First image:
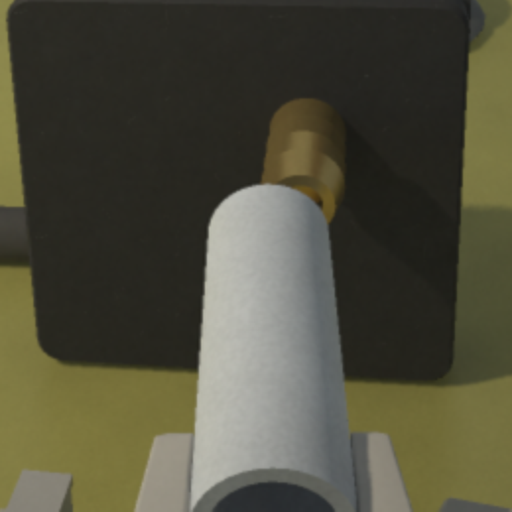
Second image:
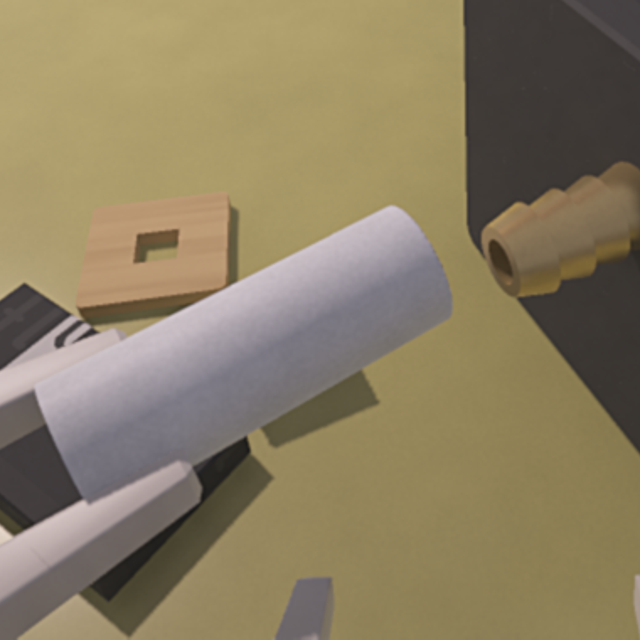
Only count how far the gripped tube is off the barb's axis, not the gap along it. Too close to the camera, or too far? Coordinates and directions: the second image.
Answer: Too far.

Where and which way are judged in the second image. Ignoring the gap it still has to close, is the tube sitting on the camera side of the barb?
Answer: No

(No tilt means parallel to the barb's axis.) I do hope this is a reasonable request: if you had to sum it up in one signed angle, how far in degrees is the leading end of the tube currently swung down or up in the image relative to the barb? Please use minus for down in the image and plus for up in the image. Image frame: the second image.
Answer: +5.9°

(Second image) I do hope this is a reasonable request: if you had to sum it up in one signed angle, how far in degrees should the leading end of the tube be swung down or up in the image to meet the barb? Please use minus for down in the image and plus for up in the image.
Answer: -5.9°

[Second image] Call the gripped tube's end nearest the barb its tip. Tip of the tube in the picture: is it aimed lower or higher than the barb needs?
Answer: higher

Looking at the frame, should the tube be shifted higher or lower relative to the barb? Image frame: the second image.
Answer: Lower

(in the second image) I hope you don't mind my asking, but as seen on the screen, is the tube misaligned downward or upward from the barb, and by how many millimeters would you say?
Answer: Upward, 4.7 mm

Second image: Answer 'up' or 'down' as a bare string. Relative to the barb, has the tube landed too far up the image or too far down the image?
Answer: up
